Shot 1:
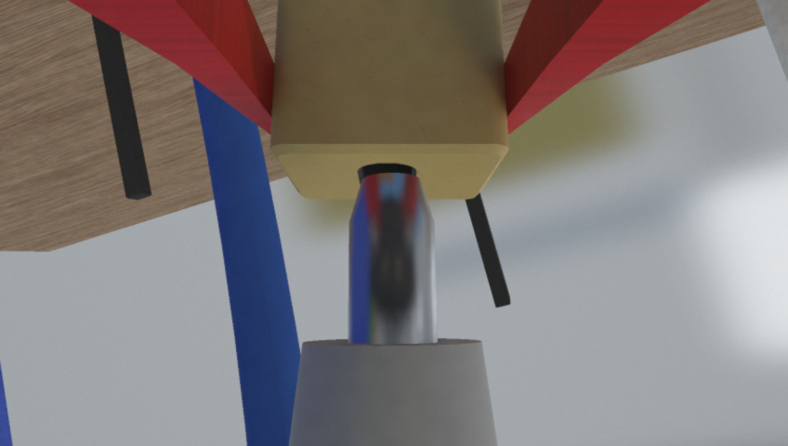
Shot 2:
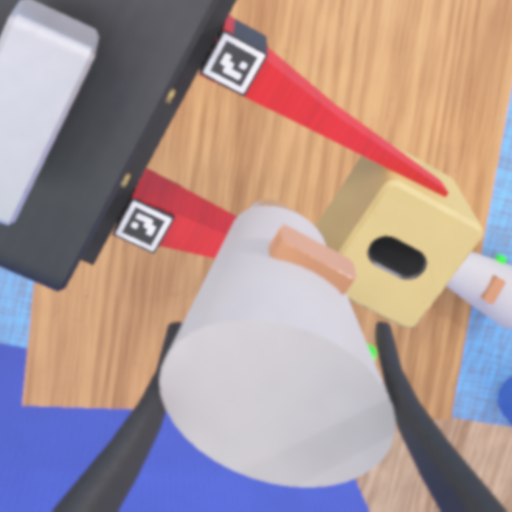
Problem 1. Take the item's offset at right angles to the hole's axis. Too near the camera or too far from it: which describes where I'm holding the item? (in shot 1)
Too near the camera.

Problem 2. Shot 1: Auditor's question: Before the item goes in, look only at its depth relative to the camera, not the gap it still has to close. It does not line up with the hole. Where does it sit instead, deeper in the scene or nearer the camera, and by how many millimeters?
Nearer the camera, 50 mm
